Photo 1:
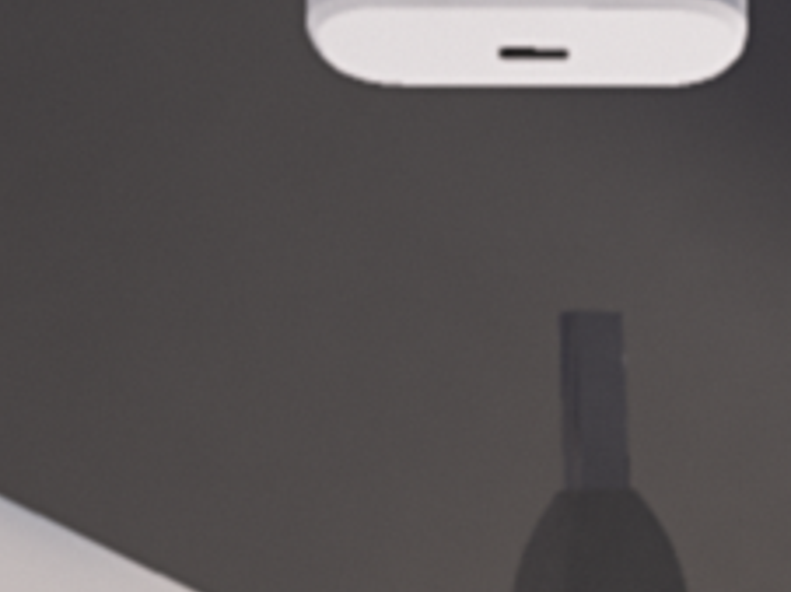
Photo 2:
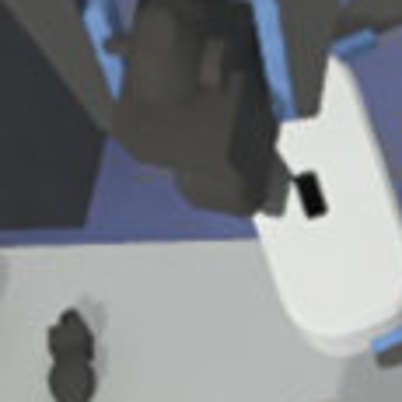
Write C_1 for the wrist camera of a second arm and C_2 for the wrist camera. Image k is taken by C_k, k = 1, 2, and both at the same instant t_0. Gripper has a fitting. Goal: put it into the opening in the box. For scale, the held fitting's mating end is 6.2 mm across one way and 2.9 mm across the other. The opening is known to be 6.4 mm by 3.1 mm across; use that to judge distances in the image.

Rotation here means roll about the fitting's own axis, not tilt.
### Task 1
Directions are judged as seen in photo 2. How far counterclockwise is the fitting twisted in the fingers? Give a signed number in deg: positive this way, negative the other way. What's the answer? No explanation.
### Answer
-16
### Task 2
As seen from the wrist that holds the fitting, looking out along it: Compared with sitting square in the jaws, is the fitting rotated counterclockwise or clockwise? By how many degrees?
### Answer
16° clockwise
